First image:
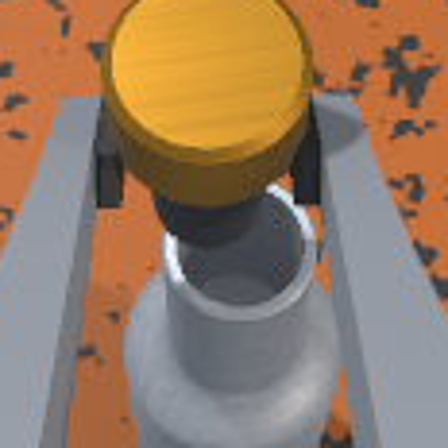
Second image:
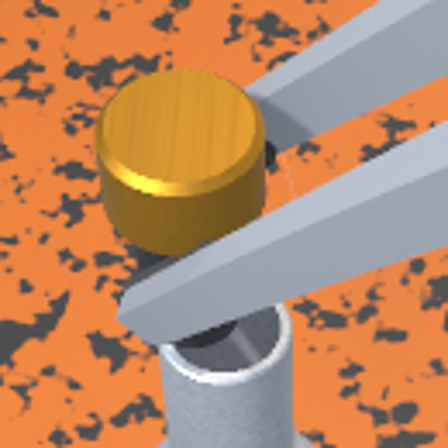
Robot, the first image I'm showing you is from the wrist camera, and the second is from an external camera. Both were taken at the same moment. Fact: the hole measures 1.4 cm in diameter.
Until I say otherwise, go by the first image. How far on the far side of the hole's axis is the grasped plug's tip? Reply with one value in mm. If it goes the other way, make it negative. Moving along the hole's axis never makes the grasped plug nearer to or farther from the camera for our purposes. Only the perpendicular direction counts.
2.7
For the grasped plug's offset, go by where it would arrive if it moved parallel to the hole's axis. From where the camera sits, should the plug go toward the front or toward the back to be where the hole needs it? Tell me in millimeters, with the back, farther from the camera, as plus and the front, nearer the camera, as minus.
-2.7 mm
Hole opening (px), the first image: (240, 245)
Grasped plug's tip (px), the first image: (208, 197)
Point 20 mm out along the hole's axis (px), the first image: (244, 175)
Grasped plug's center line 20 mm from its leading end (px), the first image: (207, 118)
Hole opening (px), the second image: (224, 327)
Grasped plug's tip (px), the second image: (193, 310)
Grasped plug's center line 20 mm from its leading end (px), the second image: (185, 200)
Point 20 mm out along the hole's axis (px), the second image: (218, 221)
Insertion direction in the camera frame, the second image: [-0.02, 0.53, 0.85]
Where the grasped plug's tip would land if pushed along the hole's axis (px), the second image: (196, 345)
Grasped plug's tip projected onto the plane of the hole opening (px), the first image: (207, 220)
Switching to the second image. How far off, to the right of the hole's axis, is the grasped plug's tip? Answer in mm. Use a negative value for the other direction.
-3.7
